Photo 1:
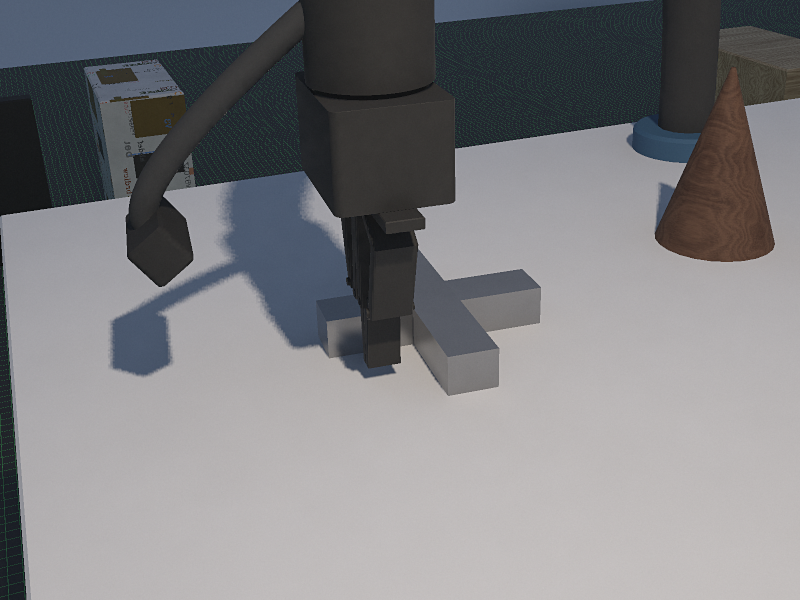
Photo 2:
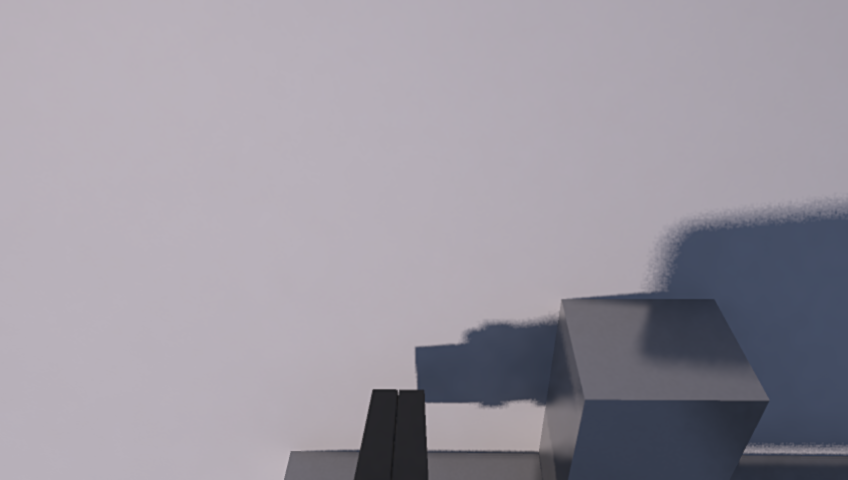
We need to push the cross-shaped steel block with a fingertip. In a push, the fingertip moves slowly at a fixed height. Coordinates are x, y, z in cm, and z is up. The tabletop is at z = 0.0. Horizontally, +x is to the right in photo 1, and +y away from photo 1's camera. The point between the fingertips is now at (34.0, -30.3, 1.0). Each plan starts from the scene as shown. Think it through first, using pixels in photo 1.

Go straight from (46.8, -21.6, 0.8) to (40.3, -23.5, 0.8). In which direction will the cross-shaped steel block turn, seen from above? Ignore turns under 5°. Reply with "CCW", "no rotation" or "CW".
Center of mass: (429, 311)
Path: (591, 290) to (489, 307)
Looking along the push, its line passes 0.2 cm right of the center of mass.
That leaves almost no lever to turn it.
Answer: no rotation

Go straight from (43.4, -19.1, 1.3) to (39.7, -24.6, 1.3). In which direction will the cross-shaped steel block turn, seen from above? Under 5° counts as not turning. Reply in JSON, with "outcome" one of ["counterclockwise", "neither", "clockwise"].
Center of mass: (429, 311)
Path: (531, 267) to (479, 307)
Looking along the push, its line passes 2.4 cm left of the center of mass.
Pushing on the left turns it clockwise.
Answer: {"outcome": "clockwise"}

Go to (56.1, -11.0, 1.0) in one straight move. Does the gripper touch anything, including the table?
Path of the gripper's tip: (382, 361) to (696, 219)
Height above the table: 1.0 cm to 1.0 cm
After 2.1 cm, a finger hits the cross-shaped steel block at (425, 345).
Answer: Yes.
